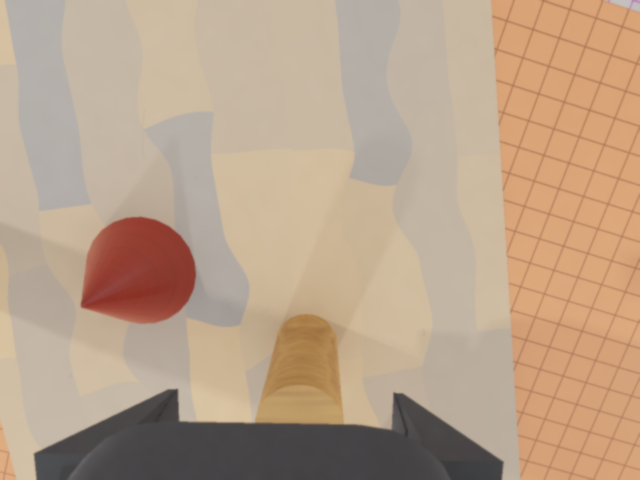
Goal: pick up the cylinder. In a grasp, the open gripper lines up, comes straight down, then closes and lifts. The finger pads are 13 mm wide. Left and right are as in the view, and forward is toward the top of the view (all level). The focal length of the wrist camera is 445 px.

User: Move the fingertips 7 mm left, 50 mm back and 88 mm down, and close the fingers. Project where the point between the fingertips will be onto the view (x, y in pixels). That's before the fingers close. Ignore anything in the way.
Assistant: [286, 405]

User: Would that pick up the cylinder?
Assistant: Yes
